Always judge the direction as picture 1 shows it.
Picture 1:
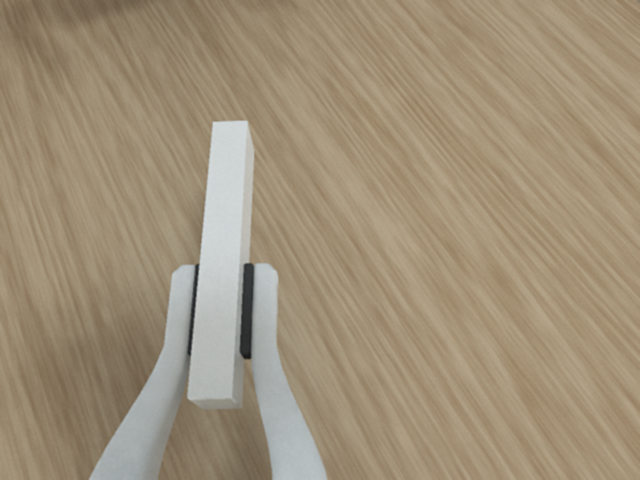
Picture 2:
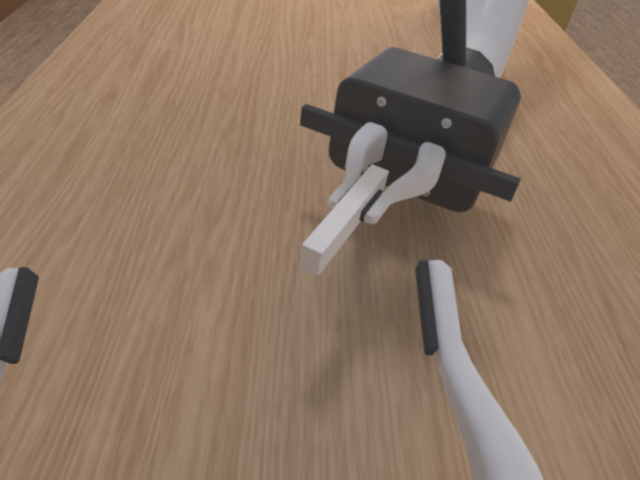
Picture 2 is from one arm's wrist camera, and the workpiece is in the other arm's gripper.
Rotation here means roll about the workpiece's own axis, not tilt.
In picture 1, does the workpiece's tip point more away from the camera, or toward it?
away
